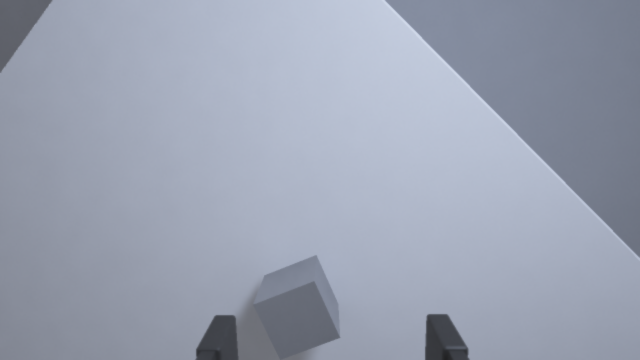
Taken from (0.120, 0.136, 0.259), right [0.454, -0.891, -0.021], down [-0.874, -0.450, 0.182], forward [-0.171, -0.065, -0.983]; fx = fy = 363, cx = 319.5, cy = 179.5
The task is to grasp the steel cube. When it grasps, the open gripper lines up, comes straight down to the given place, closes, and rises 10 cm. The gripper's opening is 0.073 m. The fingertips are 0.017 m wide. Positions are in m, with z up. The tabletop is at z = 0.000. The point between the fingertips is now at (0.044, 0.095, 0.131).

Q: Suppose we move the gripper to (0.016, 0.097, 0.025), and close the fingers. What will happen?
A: It slips out as the fingers close.

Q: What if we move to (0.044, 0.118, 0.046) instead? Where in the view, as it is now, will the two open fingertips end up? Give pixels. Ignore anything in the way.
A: (237, 239) and (356, 237)
